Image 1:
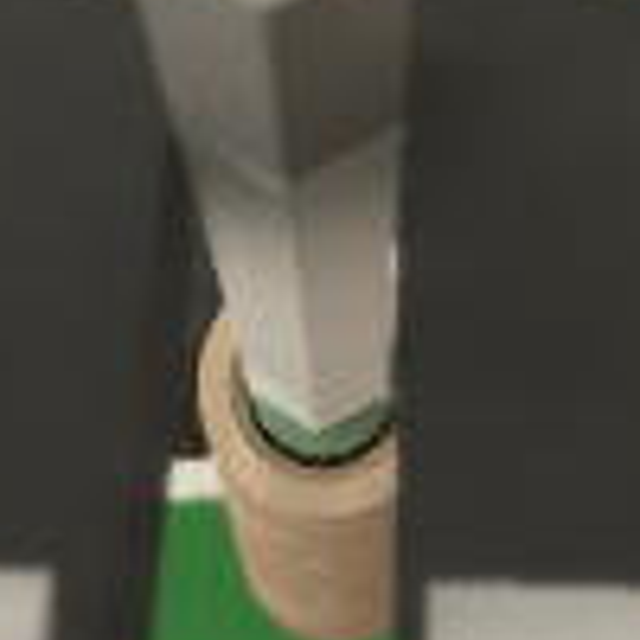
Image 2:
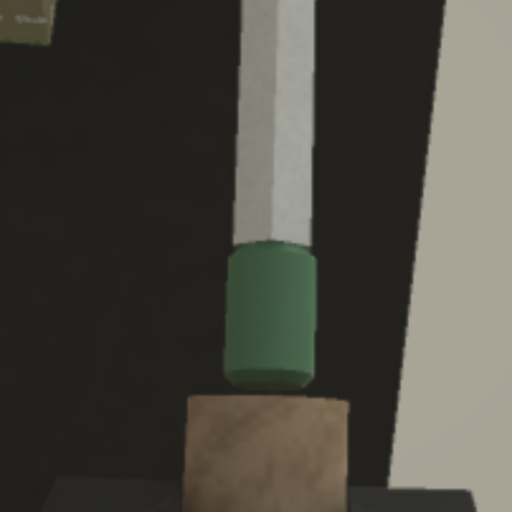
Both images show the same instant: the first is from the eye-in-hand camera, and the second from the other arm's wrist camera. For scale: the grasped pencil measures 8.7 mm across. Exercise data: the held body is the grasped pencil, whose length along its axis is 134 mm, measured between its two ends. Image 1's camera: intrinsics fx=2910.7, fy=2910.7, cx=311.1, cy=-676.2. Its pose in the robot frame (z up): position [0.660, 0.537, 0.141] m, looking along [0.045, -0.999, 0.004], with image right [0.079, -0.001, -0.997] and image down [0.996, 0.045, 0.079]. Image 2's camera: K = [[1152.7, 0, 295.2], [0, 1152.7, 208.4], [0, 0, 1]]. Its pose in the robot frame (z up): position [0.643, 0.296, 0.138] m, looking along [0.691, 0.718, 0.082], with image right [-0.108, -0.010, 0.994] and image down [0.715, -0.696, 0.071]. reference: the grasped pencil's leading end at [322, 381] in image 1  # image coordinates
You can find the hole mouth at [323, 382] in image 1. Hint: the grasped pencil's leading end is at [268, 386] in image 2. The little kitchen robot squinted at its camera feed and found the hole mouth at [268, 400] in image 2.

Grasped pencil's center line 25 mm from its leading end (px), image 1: [316, 323]
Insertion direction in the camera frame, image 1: [0.02, 0.51, 0.86]
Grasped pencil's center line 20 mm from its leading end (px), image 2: [274, 187]
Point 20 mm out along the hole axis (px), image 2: [275, 196]
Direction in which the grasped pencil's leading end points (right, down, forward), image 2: [-0.02, 0.96, -0.29]
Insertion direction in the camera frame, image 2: [-0.03, 0.98, -0.22]
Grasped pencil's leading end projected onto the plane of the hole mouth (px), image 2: [268, 400]
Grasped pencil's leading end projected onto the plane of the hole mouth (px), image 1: [322, 385]
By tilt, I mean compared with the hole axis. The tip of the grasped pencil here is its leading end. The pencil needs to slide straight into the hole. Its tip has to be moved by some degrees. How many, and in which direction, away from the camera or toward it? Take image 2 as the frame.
4 degrees, away from the camera.
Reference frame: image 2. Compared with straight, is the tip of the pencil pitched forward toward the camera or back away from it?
The tip is pitched forward toward the camera.
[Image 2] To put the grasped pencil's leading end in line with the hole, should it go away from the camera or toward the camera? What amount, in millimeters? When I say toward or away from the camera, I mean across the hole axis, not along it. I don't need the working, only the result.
0.2 mm toward
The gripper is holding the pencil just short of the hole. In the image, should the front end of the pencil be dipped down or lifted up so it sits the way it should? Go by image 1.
down
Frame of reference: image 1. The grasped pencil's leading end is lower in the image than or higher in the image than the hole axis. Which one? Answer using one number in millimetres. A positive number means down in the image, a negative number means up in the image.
0.2
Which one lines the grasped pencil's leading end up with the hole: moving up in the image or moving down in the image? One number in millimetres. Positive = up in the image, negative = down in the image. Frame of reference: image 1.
0.2
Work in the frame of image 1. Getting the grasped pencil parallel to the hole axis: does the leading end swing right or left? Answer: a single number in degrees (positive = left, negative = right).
0
